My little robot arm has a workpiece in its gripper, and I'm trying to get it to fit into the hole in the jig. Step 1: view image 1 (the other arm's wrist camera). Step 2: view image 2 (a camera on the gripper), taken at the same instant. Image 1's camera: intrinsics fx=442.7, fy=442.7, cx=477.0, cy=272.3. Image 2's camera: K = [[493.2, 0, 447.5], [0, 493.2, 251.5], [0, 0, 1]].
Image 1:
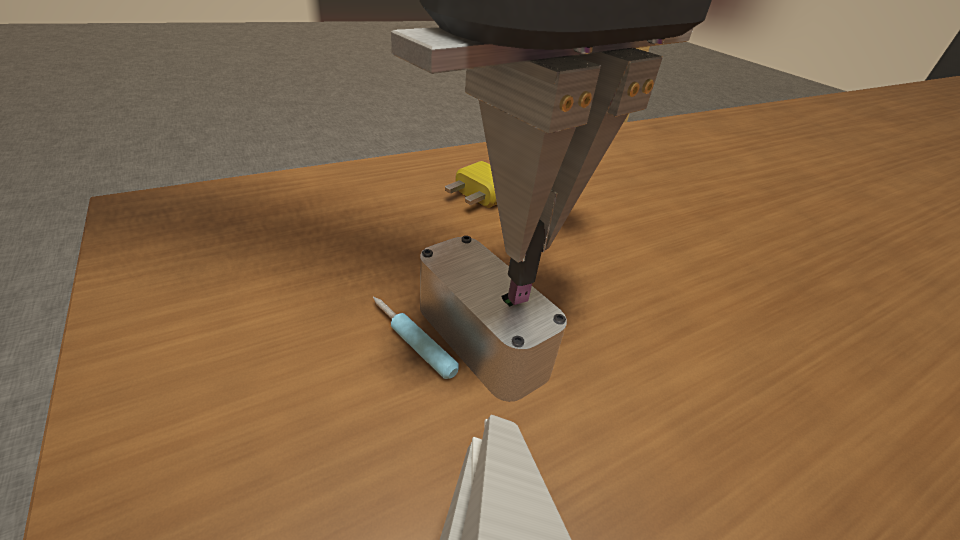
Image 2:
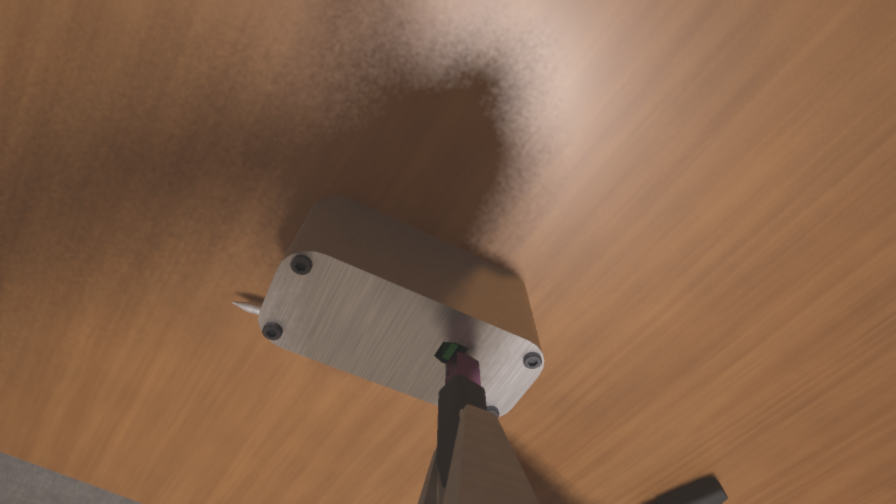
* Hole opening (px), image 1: (511, 298)
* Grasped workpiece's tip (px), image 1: (516, 298)
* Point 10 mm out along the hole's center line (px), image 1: (514, 282)
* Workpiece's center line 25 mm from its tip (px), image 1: (526, 254)
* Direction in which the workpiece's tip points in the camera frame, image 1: [-0.11, 0.81, 0.58]
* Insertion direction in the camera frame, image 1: [-0.09, 0.77, 0.63]
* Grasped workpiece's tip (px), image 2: (460, 363)
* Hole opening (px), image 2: (450, 353)
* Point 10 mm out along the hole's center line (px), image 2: (450, 377)
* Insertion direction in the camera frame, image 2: [0.00, -0.49, 0.87]
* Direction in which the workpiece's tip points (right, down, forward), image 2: [0.00, -0.44, 0.90]
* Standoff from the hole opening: 2.6 mm
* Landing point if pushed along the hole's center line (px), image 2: (460, 357)
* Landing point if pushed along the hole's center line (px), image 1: (516, 302)
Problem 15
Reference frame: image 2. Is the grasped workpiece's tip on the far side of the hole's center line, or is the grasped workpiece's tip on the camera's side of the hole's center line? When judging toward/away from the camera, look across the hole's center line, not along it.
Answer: Far side
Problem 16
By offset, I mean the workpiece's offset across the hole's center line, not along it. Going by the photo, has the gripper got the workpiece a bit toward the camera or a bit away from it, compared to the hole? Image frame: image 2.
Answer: A bit away from the camera, 1.7 mm.
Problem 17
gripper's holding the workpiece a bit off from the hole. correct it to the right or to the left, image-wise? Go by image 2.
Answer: to the left
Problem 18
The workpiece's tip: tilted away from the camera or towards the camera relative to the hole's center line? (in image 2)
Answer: Away
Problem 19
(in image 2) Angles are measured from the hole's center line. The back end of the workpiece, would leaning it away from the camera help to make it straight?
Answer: Yes
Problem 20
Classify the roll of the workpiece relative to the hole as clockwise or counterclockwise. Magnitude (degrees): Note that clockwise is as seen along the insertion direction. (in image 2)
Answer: Clockwise, 9 degrees
